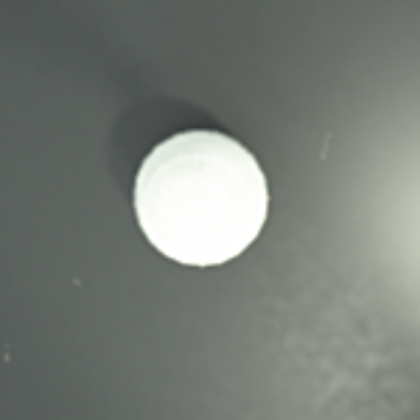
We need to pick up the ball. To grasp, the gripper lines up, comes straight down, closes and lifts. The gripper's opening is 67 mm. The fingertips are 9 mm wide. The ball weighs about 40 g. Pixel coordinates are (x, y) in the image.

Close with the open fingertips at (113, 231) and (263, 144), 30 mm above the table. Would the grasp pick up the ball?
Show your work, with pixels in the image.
Way in: clear.
The fingers overlap it by 20 mm from their tips.
Width at the pads: 48 mm
Once gripped, the pads press on it about 10° from head-on.
Weight: about 40 g
Center of mass: (201, 198), 7 mm horizontally from the middle of where it's gripped
The pads can hold that.
Answer: Yes
